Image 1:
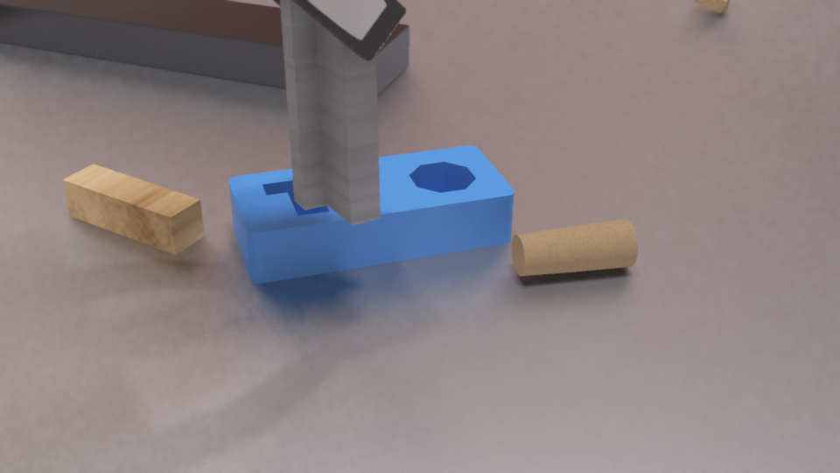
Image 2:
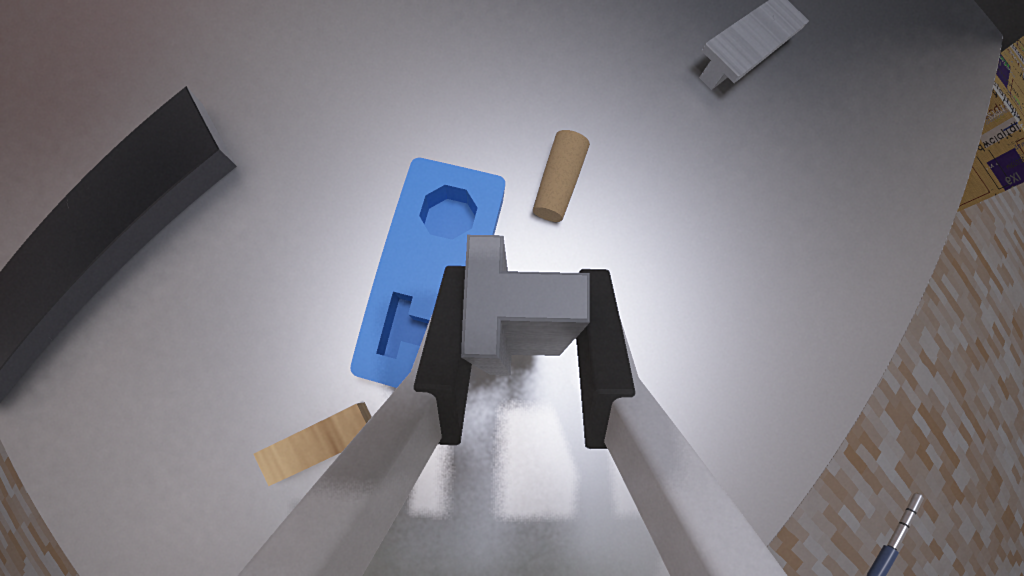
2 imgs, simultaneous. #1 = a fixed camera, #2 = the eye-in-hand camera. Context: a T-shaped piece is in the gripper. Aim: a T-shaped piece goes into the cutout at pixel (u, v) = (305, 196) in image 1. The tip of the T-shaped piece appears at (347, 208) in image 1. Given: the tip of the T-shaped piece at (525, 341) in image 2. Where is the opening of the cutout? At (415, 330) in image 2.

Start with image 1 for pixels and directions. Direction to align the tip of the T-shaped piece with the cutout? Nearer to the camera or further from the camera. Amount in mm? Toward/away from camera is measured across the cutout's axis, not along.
further, 33.3 mm

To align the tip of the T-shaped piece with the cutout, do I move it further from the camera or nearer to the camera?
further

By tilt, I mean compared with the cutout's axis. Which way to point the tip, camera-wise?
Away from the camera.

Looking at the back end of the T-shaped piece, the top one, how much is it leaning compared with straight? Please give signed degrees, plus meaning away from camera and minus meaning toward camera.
+5.2°

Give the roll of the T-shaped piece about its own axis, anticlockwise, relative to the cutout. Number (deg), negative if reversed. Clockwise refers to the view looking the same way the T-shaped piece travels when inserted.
+11.8

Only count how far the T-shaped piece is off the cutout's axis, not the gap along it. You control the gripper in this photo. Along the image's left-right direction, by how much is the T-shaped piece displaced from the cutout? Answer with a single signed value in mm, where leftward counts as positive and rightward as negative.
-11.3 mm

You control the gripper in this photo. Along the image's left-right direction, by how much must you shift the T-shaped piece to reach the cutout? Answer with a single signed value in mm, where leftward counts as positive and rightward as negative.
+11.3 mm

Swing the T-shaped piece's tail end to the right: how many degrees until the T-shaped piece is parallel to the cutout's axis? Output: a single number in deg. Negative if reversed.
+0.9
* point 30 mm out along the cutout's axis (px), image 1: (300, 99)
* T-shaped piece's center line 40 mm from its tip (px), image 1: (340, 54)
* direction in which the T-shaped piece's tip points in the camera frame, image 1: [0.01, 0.90, 0.44]
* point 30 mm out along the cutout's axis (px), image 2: (401, 318)
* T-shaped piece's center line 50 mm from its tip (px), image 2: (526, 315)
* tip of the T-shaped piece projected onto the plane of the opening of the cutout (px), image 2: (521, 345)
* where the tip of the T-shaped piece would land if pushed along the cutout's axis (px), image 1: (349, 255)
